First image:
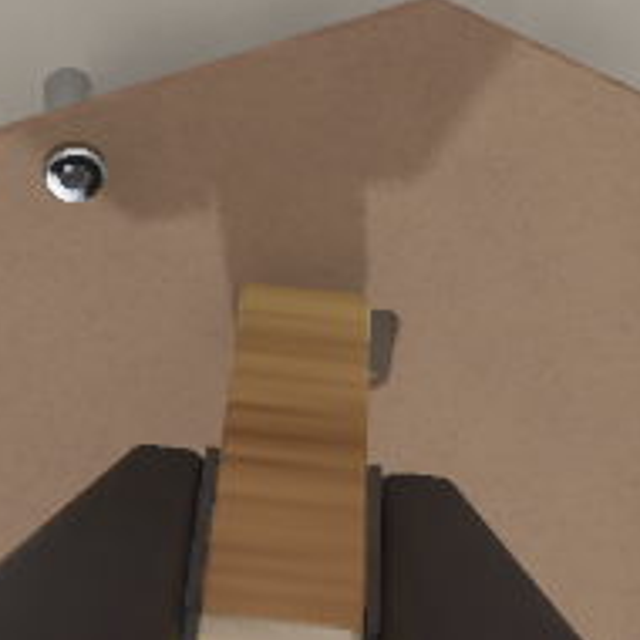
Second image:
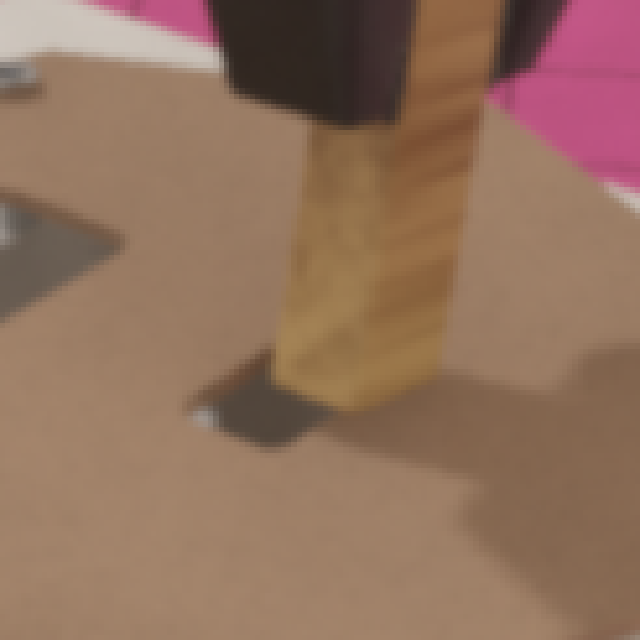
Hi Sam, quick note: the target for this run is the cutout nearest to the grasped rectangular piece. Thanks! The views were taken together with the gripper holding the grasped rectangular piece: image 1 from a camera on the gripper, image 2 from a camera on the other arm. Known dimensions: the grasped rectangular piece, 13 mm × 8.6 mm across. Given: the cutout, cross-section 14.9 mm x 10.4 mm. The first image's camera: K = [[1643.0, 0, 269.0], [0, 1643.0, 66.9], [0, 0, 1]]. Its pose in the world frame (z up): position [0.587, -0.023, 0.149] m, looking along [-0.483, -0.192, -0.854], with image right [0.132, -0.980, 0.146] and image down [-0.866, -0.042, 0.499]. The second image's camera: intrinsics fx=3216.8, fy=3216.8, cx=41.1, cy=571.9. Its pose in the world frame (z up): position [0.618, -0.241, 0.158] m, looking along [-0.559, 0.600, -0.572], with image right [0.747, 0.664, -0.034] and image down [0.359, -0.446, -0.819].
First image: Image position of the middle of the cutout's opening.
(325, 350)
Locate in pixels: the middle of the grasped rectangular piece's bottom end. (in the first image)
(302, 320)
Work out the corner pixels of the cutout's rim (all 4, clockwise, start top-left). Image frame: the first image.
(261, 309), (402, 311), (385, 389), (248, 388)
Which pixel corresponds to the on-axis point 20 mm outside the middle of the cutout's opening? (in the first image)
(362, 487)
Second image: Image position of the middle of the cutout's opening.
(281, 393)
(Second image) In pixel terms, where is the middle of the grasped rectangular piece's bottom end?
(355, 380)
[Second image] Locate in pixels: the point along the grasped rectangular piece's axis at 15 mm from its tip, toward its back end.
(382, 207)
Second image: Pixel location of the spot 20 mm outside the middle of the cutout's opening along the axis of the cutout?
(283, 176)
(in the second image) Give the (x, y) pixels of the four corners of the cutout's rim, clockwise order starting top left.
(174, 409), (287, 336), (386, 376), (274, 452)
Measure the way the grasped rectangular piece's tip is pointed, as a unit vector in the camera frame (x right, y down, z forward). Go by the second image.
[-0.10, 0.90, 0.43]
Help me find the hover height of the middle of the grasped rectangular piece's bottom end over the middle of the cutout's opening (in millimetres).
1.5 mm
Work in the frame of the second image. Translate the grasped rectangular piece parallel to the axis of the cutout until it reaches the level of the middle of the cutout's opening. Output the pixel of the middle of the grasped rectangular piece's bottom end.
(355, 396)
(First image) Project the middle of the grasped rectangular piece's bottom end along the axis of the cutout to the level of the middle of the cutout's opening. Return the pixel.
(300, 311)
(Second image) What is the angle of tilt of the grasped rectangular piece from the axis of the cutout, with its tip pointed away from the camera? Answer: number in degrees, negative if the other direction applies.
-10
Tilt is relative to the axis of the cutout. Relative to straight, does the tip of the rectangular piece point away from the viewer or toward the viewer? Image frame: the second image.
toward
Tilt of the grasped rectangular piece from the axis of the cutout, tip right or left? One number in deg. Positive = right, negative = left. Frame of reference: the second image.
-7
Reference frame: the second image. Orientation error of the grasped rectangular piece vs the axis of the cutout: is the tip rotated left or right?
left
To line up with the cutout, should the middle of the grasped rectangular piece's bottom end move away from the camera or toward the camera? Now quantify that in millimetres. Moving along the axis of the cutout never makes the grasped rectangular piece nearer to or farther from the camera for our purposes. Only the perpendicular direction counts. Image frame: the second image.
away, 0.4 mm
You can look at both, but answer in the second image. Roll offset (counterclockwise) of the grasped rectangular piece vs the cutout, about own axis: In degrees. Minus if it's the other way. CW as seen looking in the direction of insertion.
3
